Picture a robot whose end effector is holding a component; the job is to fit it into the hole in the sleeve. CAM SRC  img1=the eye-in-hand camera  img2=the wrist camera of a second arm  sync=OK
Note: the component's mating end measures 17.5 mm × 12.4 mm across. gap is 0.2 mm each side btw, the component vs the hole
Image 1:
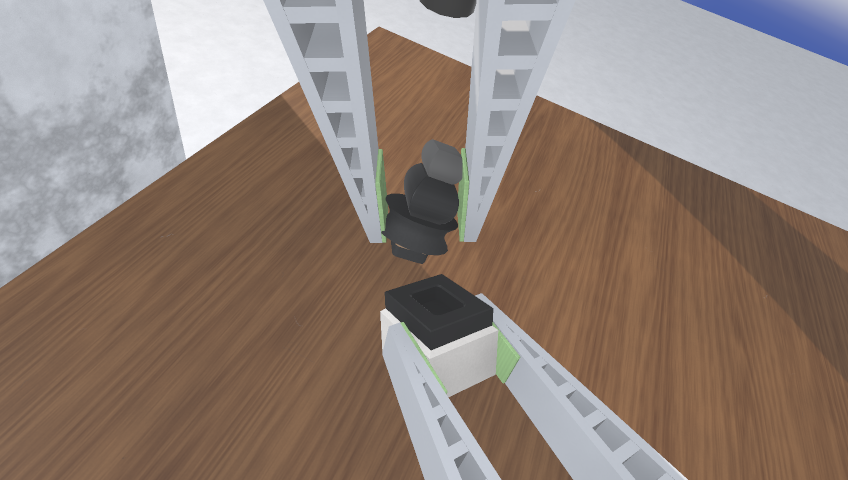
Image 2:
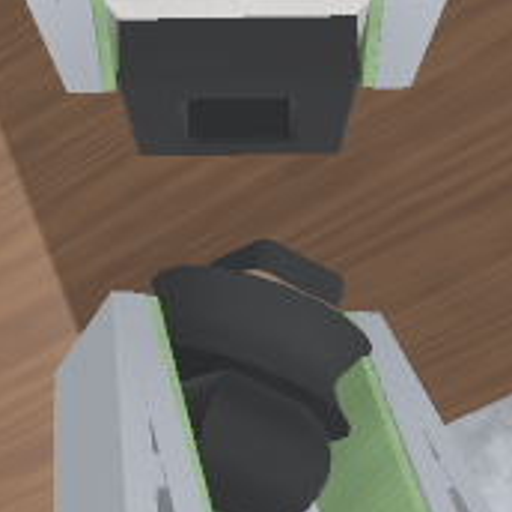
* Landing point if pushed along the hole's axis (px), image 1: [407, 286]

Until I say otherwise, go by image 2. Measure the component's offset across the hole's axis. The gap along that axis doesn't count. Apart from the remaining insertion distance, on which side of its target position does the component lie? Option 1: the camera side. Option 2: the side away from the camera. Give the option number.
2

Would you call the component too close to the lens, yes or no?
No
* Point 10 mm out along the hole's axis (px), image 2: [240, 206]
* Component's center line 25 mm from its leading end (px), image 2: [211, 469]

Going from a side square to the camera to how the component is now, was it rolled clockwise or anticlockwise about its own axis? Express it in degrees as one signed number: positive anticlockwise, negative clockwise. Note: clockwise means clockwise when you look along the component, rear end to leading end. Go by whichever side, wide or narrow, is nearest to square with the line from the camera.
-22
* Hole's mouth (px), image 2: [238, 122]

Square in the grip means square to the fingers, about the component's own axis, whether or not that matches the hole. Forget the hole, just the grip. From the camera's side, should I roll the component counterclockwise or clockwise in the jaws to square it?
clockwise
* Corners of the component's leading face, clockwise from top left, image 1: [390, 236], [419, 245], [423, 264], [392, 255]

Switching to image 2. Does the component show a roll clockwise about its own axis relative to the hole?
Yes

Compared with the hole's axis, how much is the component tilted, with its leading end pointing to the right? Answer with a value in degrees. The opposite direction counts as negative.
+18

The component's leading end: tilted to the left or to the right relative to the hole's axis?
Right

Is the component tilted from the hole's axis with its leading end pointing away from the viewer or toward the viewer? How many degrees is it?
Away, 12 degrees

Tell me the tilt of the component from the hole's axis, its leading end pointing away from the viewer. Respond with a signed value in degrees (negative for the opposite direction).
+12
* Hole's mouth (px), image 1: [437, 298]
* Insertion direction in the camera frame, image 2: [-0.01, -0.94, 0.35]
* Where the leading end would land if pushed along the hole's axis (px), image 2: [271, 151]
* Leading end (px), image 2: [274, 271]
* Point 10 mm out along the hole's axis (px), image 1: [437, 274]

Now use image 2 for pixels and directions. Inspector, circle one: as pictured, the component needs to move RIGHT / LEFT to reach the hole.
Left

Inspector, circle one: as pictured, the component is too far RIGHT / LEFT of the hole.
Right
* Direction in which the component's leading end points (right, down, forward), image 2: [0.32, -0.81, 0.49]
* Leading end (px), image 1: [406, 250]
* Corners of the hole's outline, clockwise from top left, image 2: [181, 101], [295, 99], [290, 141], [188, 142]
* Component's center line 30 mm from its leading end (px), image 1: [436, 175]

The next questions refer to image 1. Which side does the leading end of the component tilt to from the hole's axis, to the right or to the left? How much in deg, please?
Left, 22 degrees

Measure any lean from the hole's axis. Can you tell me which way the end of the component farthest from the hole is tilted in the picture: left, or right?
Right
